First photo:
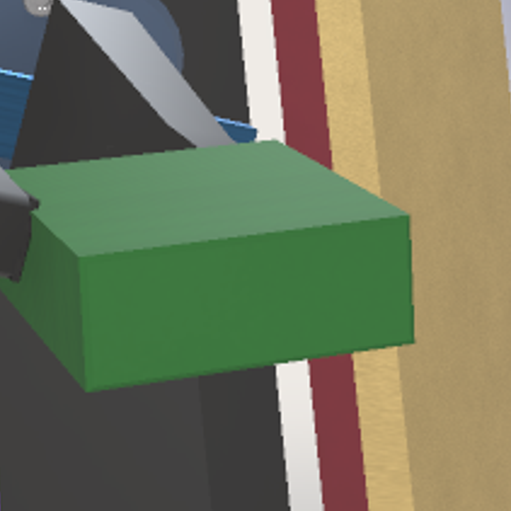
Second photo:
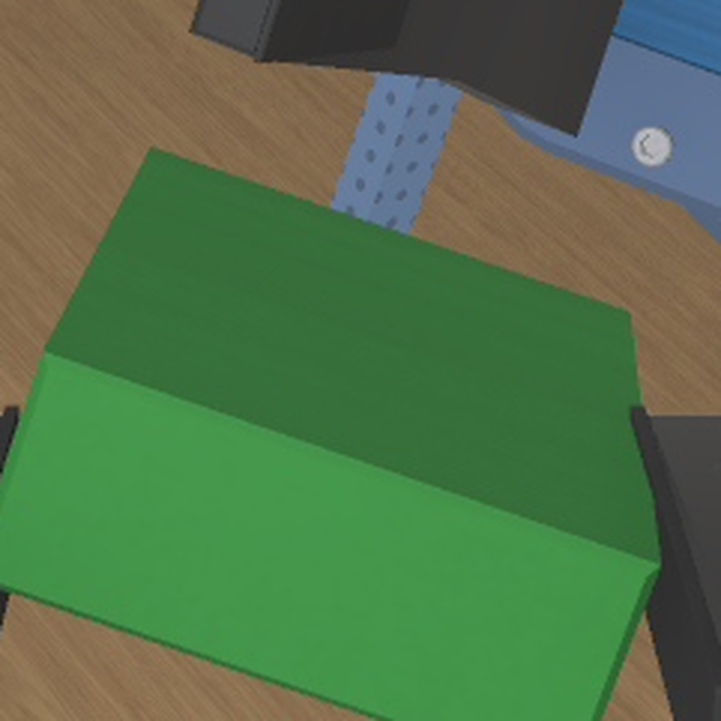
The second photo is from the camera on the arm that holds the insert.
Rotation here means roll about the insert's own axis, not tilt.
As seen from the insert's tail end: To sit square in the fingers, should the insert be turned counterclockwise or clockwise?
counterclockwise
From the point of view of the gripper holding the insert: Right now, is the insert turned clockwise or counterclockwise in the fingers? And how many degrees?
clockwise, 19 deg
